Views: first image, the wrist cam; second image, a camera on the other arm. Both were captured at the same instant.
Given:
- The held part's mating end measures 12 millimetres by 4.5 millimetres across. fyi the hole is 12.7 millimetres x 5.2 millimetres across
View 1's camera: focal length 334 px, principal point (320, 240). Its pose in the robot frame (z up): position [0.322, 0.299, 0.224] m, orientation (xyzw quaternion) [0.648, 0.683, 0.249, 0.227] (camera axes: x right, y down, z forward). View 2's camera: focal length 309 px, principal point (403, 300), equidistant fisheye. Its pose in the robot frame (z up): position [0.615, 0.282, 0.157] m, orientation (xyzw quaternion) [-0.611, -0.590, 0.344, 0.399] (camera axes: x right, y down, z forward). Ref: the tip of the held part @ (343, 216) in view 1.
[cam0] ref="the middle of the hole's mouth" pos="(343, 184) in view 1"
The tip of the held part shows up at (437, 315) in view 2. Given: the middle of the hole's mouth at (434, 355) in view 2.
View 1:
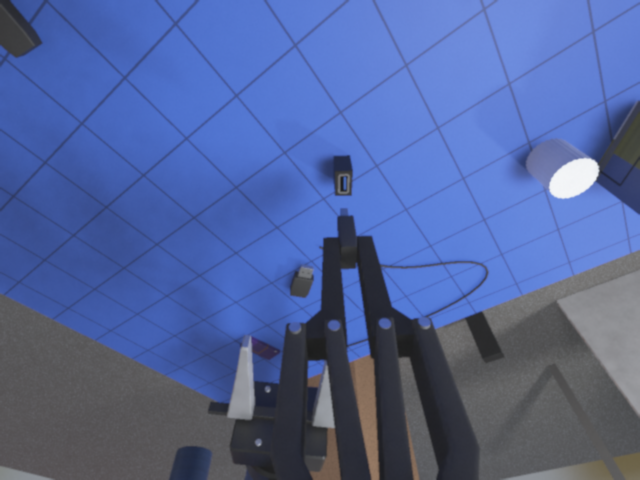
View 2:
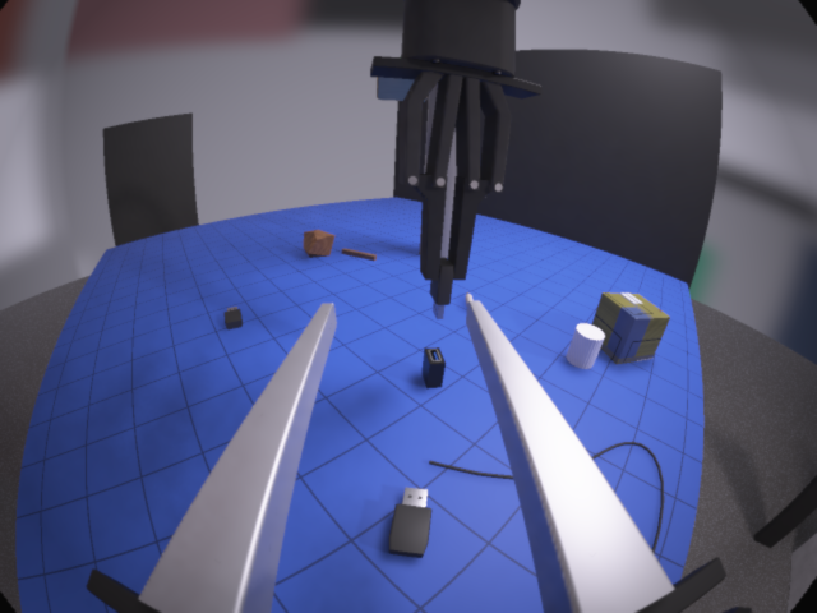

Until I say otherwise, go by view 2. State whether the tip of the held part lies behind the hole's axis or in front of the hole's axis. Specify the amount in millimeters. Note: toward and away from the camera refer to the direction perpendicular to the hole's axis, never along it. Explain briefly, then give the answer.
View 2: tip at (437, 315), hole at (434, 355)
View 1: tip at (343, 216), hole at (343, 184)
Let g be the gap along the axis, d the offset away from view 2's camera, and s the offset to the right in view 2
s ≈ -1.5 mm
In view 2 it looks 26.6 mm out along the axis: 0.81 g + 0.59 d = 26.6
In view 1 it looks 18.9 mm out along the axis: 0.5 g - 0.78 d + 0.37 s = 18.9
Solving: g = 34.8 mm, d = -2.7 mm
Final answer: 2.7 mm in front
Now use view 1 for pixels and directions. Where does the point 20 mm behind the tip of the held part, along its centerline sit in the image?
(346, 236)
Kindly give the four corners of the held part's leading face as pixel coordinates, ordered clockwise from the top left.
(340, 207), (347, 207), (347, 223), (340, 224)
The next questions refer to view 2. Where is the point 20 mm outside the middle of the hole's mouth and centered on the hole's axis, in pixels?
(437, 332)
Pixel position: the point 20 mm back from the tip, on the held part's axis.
(440, 287)
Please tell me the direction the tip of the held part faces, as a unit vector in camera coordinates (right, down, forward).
[-0.05, 0.89, 0.44]
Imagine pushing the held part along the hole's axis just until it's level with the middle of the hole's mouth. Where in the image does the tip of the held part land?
(432, 357)
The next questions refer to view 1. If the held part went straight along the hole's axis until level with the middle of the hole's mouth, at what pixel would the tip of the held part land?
(340, 186)
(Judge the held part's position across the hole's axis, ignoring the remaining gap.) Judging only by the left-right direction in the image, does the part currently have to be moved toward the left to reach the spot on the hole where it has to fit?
No
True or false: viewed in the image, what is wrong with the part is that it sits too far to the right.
False
